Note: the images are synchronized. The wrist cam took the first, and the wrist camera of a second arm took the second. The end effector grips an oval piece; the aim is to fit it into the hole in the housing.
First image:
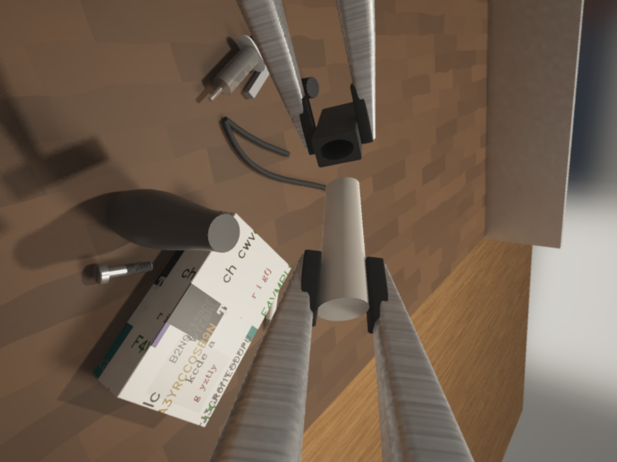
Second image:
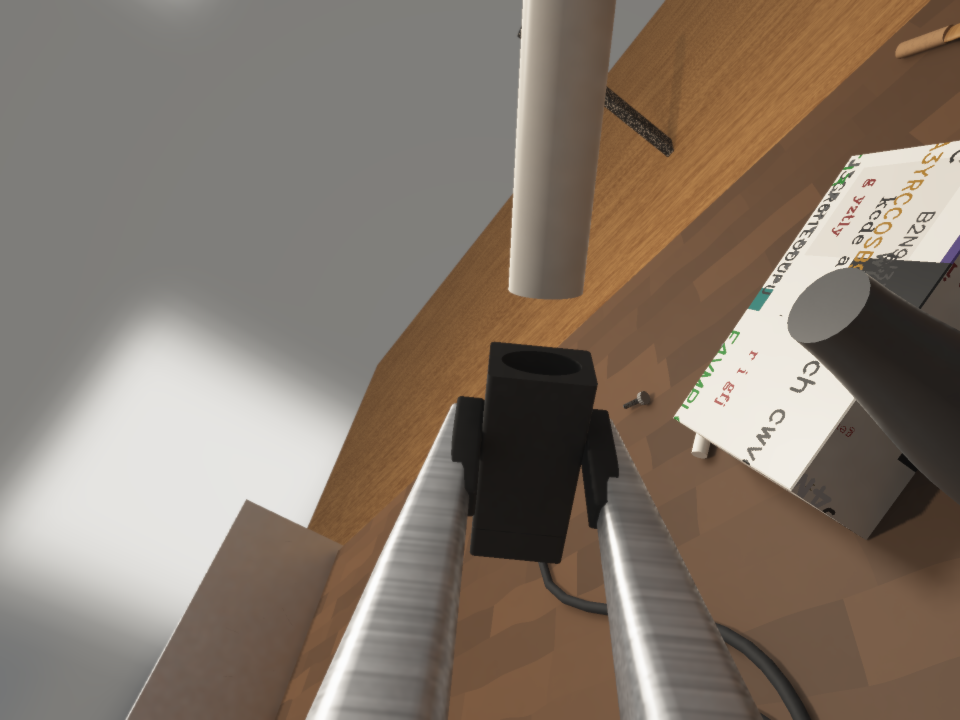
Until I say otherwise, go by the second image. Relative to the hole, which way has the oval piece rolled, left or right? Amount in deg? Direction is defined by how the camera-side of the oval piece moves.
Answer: Right, 1°
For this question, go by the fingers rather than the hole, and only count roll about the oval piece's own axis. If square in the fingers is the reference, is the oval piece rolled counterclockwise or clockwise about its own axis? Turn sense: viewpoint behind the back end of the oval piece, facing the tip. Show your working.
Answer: Across its tip, its midline runs from (509, 289) to (582, 292)
Square in the fingers, that would run from (511, 284) to (581, 297)
So it's rolled about 21° counterclockwise
Final answer: Counterclockwise
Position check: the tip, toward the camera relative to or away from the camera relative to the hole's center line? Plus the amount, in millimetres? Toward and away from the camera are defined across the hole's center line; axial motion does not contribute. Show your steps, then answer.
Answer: The second image: tip at (545, 291), hole at (541, 362)
The first image: tip at (342, 186), hole at (336, 149)
Let g be the gap along the axis, d the offset away from the second image's camera, and s the offset to the right in the second image
s ≈ -1.4 mm
In the second image it looks 16.4 mm out along the axis: 0.88 g + 0.48 d = 16.4
In the first image it looks 17.4 mm out along the axis: 0.38 g + 0.89 d + 0.26 s = 17.4
Solving: g = 10.1 mm, d = 15.6 mm
Final answer: Away, 15.6 mm
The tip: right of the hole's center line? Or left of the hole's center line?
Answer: Left
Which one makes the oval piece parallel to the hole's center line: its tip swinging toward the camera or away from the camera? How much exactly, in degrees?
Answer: 0°
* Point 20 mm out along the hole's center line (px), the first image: (333, 166)
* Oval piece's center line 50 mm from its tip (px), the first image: (342, 244)
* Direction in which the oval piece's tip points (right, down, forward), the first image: [0.07, -0.55, 0.83]
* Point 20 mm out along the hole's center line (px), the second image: (555, 275)
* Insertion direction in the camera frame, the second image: [-0.08, 0.87, 0.49]
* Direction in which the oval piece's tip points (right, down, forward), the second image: [-0.02, 0.88, 0.48]
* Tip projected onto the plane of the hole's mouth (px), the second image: (540, 330)
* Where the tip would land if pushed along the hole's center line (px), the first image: (343, 177)
